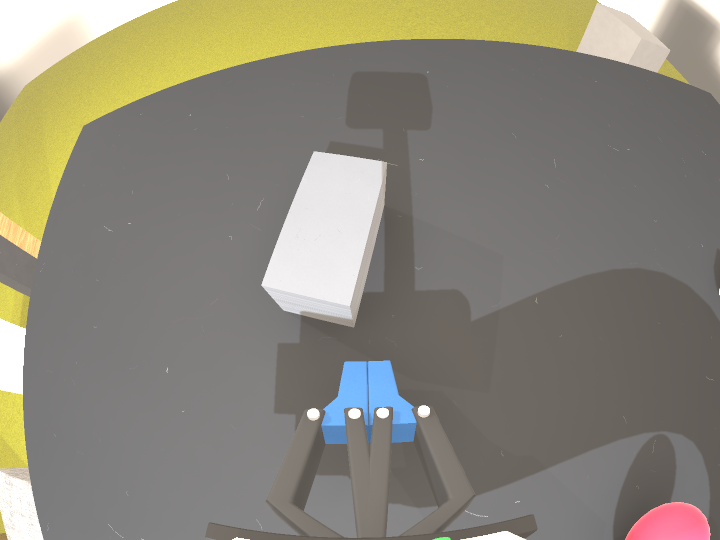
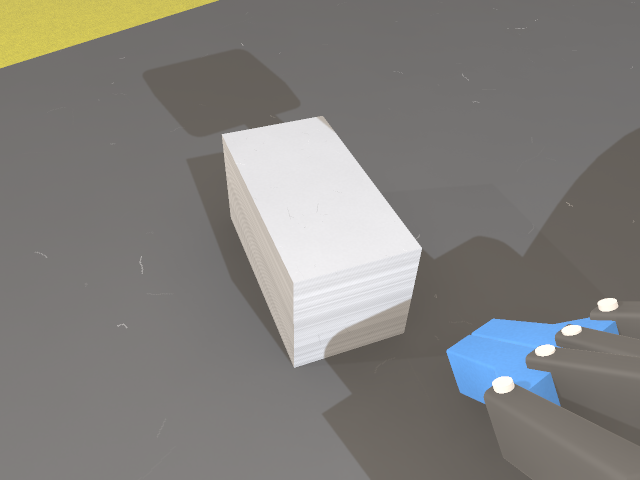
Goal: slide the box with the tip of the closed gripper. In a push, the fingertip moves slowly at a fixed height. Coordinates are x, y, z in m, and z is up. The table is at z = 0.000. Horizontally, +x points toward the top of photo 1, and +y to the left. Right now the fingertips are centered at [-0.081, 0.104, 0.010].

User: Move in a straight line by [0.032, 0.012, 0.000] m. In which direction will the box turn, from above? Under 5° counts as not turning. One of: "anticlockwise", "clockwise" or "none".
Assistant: none
